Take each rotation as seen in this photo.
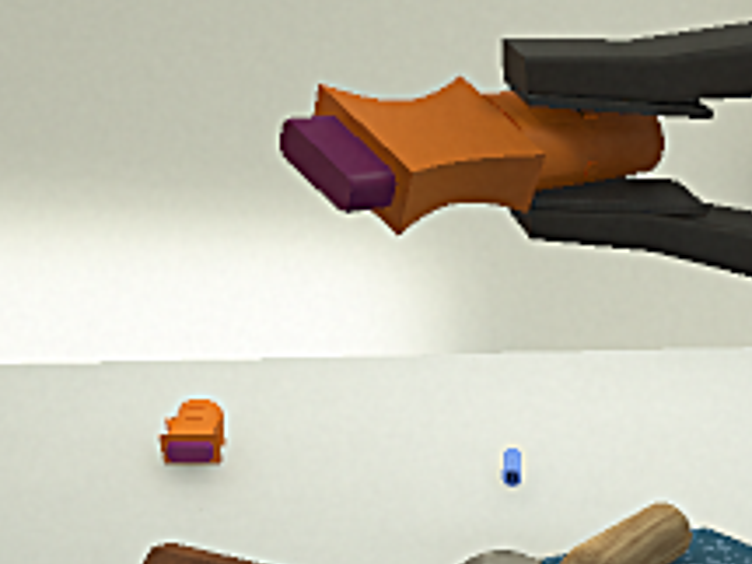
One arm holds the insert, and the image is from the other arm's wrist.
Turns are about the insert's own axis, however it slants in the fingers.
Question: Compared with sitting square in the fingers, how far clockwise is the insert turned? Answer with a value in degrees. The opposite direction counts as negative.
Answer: 24
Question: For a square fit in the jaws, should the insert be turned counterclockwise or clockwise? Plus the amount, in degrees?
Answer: Counterclockwise, 24°
